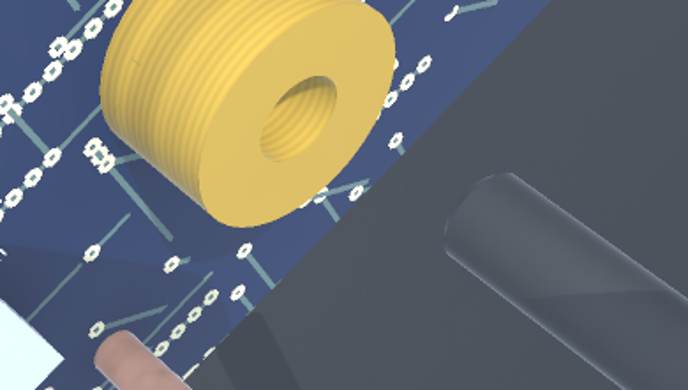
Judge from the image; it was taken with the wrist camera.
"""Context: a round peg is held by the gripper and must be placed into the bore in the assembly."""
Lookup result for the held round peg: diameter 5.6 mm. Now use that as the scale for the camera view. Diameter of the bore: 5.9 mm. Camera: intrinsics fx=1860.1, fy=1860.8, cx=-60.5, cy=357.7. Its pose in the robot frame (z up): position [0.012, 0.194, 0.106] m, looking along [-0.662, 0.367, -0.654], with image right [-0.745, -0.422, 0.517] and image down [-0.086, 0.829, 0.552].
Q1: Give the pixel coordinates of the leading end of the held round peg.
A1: [473, 209]
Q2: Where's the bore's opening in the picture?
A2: [298, 119]
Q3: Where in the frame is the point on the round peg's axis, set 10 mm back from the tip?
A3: [611, 311]
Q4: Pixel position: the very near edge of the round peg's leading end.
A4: [459, 198]
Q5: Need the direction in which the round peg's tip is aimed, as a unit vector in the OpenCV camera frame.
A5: [-0.56, -0.59, 0.58]
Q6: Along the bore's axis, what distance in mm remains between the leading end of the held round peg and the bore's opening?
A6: 11.7 mm
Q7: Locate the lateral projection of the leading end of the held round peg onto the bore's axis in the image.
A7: [440, 227]
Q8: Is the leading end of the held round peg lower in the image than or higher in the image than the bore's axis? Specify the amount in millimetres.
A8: 1.9 mm higher
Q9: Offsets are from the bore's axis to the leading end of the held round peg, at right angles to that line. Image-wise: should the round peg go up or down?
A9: Down
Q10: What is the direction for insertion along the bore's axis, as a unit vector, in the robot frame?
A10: [0.08, -0.04, -1.00]
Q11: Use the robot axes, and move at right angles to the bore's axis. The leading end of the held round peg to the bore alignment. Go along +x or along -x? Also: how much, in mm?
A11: 2.1 mm +x
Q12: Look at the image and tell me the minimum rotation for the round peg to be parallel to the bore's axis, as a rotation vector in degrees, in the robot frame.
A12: [0, 0, 0]
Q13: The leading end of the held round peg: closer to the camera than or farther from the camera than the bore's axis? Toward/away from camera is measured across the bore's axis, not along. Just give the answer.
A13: Farther
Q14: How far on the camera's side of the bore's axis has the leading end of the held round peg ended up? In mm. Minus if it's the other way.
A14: -1.7
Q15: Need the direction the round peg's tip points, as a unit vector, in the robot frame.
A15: [0.08, -0.04, -1.00]
